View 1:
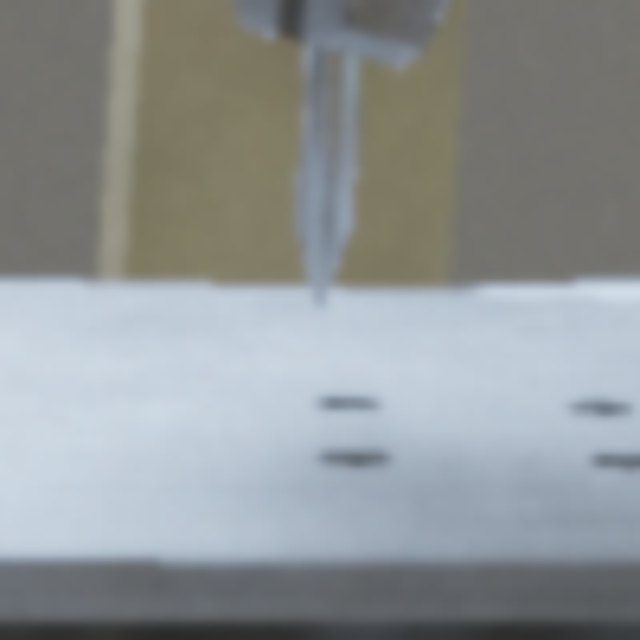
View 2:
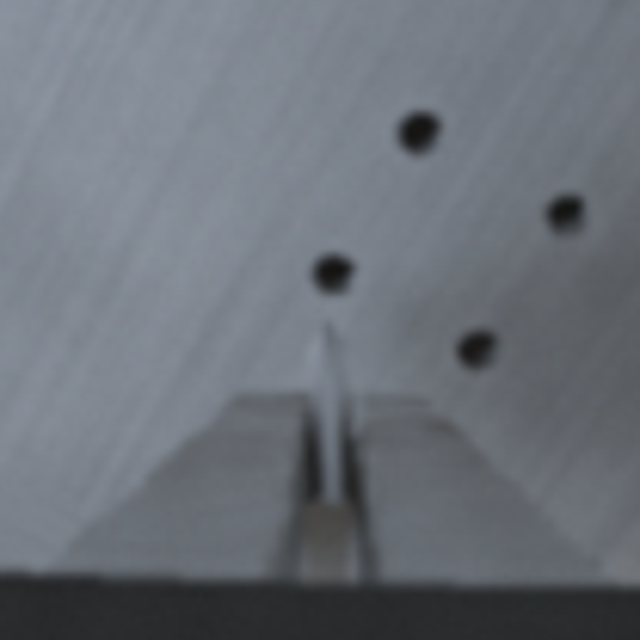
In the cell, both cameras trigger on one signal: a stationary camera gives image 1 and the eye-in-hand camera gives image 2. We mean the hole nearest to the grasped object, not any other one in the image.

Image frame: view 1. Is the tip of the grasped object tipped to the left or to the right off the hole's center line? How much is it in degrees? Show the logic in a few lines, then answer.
Tip at (319, 305)
20 mm back along its center line: (332, 60)
If it were straight, that would be at (335, 59)
The difference has a component of 3.1 px to the left
At about 12.77 px/mm, that's 3.1 / 12.77 = 0.2 mm
Its rear end leans asin(0.2 / 20) = 1° that way, so its tip points to the right
Final answer: 1 deg right
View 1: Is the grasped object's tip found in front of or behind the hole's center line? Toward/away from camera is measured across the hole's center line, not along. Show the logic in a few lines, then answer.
View 1: tip at (319, 305), hole at (348, 403)
View 2: tip at (329, 326), hole at (334, 275)
Let g be the gap along the axis, d the offset away from view 1's camera, and s the offset to the right in view 1
s ≈ -2.8 mm
In view 1 it looks 7.7 mm out along the axis: 0.98 g + 0.2 d = 7.7
In view 2 it looks -0.4 mm across the axis (right is positive): -0.87 d + 0.5 s = -0.4
Solving: g = 8.1 mm, d = -1.1 mm
Final answer: In front
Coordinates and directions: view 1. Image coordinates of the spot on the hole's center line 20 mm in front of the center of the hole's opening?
(364, 159)
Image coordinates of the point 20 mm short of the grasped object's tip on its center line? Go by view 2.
(330, 410)
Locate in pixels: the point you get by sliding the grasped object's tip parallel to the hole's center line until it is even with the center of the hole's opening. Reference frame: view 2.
(330, 298)
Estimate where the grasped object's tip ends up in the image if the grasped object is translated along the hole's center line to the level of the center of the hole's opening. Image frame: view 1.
(313, 405)
